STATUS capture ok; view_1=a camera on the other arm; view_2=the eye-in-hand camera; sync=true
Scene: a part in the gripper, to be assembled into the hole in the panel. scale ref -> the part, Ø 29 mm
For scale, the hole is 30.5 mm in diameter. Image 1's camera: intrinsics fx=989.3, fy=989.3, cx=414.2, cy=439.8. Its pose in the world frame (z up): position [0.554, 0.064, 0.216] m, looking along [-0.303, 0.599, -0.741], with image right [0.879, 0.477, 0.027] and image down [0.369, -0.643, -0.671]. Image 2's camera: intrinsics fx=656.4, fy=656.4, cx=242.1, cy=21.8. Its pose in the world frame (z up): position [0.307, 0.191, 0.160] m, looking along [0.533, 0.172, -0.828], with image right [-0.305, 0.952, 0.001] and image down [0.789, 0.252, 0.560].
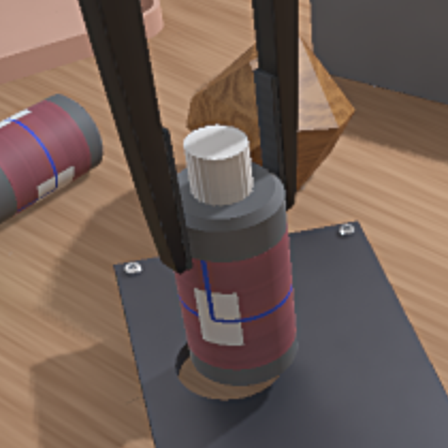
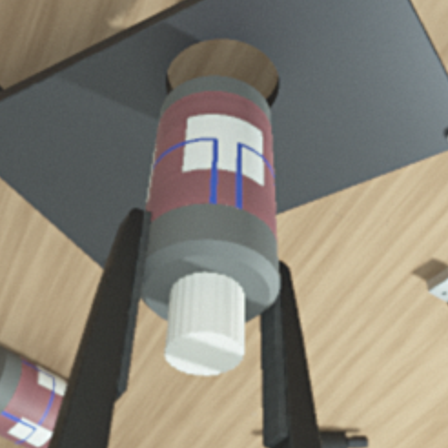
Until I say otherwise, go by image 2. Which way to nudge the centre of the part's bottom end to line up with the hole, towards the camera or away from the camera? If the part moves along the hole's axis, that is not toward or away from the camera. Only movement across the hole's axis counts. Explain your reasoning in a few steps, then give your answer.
Image 2: leading end at (215, 113), hole at (222, 85)
Image 1: leading end at (244, 354), hole at (230, 360)
Let g be the gap along the axis, d the offset away from image 2's camera, and s the offset to the right in image 2
s ≈ -1.5 mm
In image 2 it looks 7.5 mm out along the axis: 0.64 g + 0.77 d + 0.01 s = 7.5
In image 1 it looks 1.3 mm out along the axis: 0.73 g - 0.3 d + 0.61 s = 1.3
Solving: g = 5.3 mm, d = 5.4 mm
So: Towards

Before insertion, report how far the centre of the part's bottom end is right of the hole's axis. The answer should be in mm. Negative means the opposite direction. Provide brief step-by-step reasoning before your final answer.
Leading end at (215, 113), hole at (222, 85)
Gap along the axis ≈ 5.2 mm
Pushed straight in, it lands at (216, 100)
Its miss has a component of 5.5 px left
Scale that way ≈ 3.71 px/mm
Offset = 5.5 / 3.71 = 1.5 mm
So: -1.5
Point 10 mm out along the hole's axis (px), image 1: (226, 334)
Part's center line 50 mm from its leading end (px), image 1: (223, 199)
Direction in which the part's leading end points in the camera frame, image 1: [-0.03, 0.67, 0.74]
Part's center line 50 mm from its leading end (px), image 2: (207, 280)
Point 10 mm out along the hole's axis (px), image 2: (221, 110)
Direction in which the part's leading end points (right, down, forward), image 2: [0.00, -0.56, 0.83]
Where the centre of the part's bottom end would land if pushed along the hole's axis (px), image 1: (246, 367)

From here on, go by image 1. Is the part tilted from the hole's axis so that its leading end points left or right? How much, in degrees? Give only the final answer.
0°
